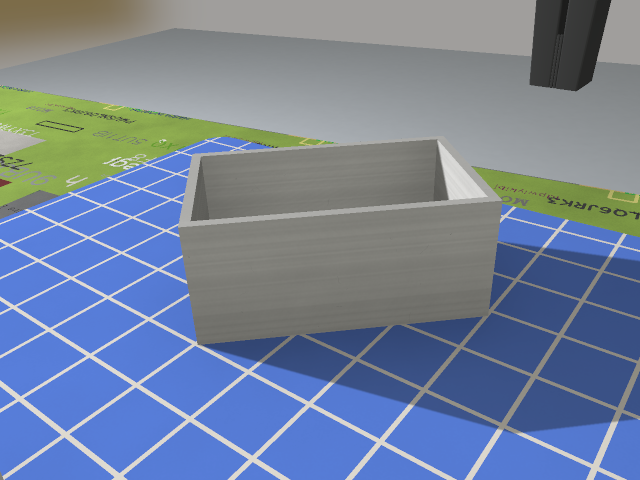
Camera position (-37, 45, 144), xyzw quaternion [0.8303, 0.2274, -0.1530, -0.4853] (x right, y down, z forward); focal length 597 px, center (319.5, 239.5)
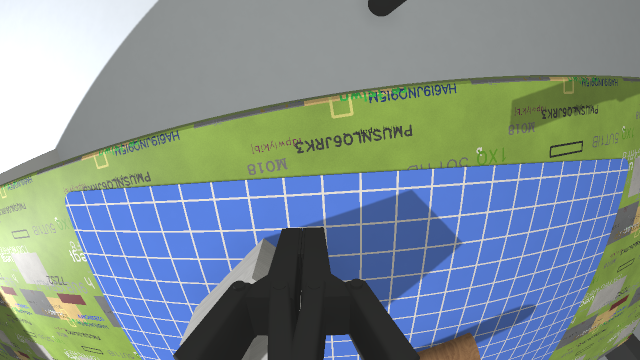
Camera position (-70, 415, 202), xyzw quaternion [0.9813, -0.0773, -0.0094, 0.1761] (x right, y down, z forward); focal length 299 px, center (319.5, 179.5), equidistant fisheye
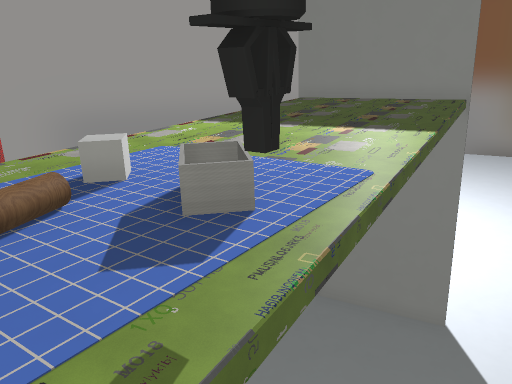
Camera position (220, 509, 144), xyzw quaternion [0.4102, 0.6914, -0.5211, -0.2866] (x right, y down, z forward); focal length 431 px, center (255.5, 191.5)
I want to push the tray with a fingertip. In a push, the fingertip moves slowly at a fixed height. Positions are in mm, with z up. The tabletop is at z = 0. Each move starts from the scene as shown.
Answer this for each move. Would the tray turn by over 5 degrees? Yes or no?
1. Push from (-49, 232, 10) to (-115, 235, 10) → Yes
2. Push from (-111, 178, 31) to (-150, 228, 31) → No
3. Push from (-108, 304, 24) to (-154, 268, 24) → Yes
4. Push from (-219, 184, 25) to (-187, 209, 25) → No
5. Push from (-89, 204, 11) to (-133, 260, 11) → Yes
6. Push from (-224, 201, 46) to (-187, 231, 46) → Yes
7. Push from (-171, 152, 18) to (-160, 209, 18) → Yes
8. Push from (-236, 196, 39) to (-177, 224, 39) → No
